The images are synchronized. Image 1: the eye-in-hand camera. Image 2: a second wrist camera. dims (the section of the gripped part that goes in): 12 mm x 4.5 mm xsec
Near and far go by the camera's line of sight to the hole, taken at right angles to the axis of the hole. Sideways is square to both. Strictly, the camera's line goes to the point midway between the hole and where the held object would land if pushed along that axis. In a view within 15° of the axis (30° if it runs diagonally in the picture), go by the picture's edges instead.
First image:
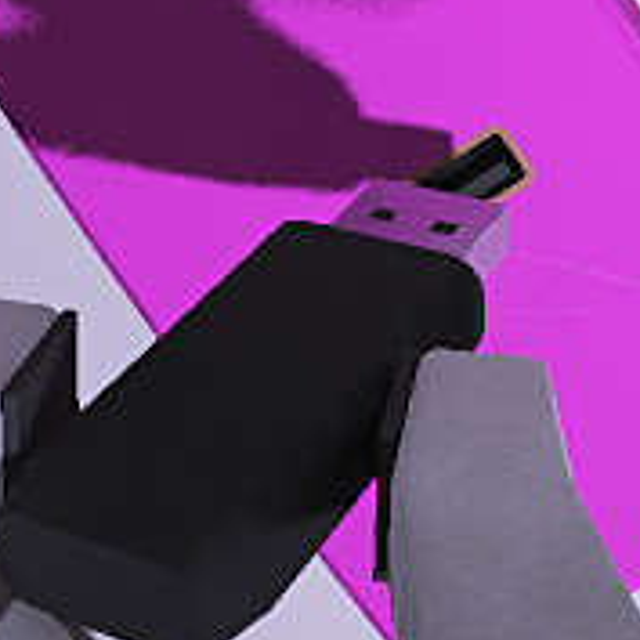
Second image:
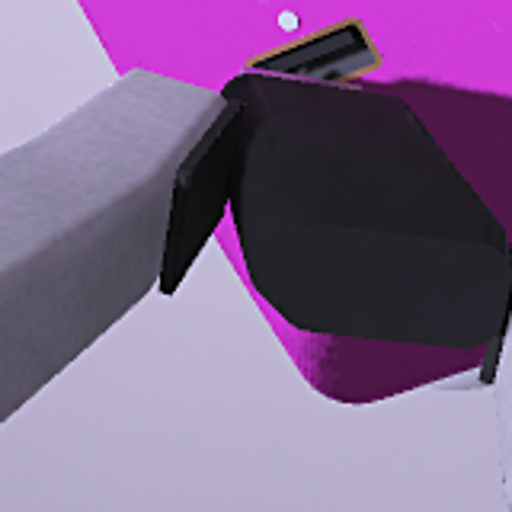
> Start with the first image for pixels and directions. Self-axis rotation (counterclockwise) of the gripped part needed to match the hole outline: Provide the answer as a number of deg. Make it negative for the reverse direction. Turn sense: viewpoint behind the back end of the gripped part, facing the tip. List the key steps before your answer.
Across its tip, its midline runs from (376, 199) to (510, 228)
Matched to the hole, that would run from (391, 241) to (496, 185)
So it's rolled about 38° clockwise
Answer: 38
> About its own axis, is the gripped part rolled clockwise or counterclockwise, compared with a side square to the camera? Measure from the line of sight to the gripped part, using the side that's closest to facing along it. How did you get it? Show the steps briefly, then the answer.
Across its tip, its midline runs from (376, 199) to (510, 228)
Square to the camera, that would run from (387, 165) to (497, 262)
So it's rolled about 36° counterclockwise
Answer: Counterclockwise
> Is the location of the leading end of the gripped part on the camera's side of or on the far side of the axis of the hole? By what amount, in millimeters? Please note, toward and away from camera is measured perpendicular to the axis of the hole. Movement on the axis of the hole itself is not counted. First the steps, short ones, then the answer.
The first image: tip at (442, 213), hole at (454, 190)
The second image: tip at (297, 97), hole at (313, 63)
Let g be the gap along the axis, d the offset away from the first image's camera, and s the offset to the right in the first image
s ≈ -0.1 mm
In the first image it looks 2.2 mm out along the axis: 0.28 g + 0.96 d = 2.2
In the second image it looks 3.6 mm out along the axis: 0.44 g - 0.89 d - 0.12 s = 3.6
Solving: g = 8.0 mm, d = -0.1 mm
Answer: Camera's side, 0.1 mm
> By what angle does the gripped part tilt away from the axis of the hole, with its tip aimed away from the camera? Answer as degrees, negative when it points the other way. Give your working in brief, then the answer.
Tip at (442, 213)
50 mm back along its center line: (113, 570)
If it were straight, that would be at (331, 443)
The difference has a component of 237.6 px away from the camera
At about 14.67 px/mm, that's 237.6 / 14.67 = 16.2 mm
Its back end leans asin(16.2 / 50) = 19° that way, so its tip points towards the camera
Answer: -19
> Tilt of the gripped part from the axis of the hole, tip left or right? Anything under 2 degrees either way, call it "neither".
Right
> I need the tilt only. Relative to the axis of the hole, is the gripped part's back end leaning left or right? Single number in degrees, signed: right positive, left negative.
-10
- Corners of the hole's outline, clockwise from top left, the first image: (381, 204), (497, 130), (528, 175), (412, 248)
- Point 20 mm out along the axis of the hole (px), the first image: (423, 255)
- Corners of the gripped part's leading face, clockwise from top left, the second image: (240, 64), (362, 85), (354, 129), (232, 109)
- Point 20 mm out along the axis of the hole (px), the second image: (271, 151)
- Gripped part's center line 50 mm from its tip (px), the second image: (390, 278)
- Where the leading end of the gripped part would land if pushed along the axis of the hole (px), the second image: (313, 64)
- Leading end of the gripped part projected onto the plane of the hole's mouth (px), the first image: (454, 189)
